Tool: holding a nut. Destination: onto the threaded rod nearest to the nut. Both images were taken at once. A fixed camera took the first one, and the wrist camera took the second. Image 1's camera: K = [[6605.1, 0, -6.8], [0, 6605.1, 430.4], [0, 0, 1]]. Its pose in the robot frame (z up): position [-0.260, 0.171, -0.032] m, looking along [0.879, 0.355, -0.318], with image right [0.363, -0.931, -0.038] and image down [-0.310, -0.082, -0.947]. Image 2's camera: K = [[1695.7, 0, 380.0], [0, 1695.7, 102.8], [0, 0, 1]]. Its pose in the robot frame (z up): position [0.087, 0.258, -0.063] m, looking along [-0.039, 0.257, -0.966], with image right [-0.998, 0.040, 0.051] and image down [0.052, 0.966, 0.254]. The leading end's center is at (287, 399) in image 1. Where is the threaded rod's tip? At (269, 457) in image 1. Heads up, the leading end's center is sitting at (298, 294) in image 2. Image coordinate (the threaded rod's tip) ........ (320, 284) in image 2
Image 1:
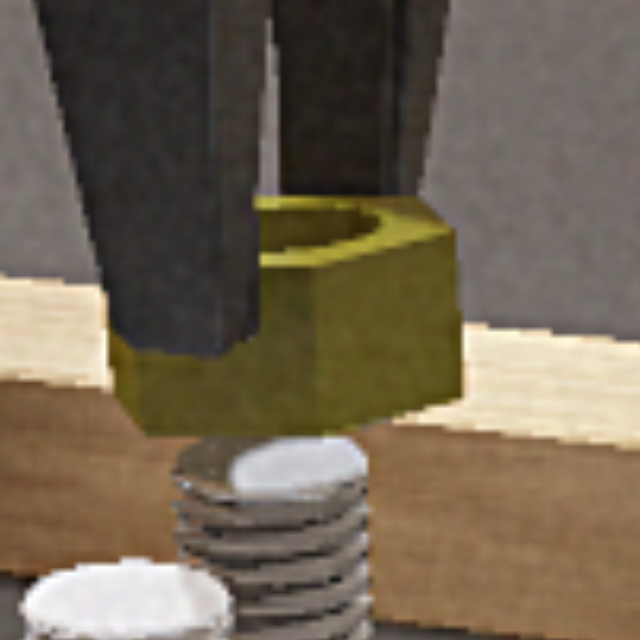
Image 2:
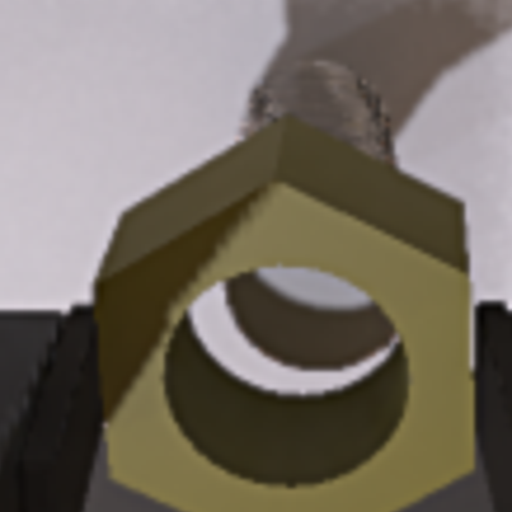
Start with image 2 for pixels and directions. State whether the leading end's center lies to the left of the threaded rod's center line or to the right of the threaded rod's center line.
Left
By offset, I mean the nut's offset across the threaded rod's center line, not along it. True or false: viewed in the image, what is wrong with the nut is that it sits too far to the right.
False
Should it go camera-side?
No.
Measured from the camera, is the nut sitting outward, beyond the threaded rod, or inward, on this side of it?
Inward
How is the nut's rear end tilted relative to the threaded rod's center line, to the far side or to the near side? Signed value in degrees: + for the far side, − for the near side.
4
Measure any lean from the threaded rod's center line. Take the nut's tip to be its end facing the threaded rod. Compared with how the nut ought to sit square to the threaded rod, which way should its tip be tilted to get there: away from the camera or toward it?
Away from the camera
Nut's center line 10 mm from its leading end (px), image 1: (275, 233)
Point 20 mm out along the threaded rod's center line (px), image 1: (261, 131)
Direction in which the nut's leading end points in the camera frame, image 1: [0.08, 0.97, 0.23]
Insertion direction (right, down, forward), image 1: [0.04, 0.95, 0.32]
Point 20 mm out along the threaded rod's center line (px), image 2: (327, 433)
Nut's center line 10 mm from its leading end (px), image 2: (286, 377)
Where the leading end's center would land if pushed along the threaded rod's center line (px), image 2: (298, 274)
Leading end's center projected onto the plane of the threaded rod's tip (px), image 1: (288, 451)
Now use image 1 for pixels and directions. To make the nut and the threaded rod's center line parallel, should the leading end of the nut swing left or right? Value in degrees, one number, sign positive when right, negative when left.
-3
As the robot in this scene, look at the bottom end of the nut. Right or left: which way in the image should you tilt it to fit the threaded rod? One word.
left
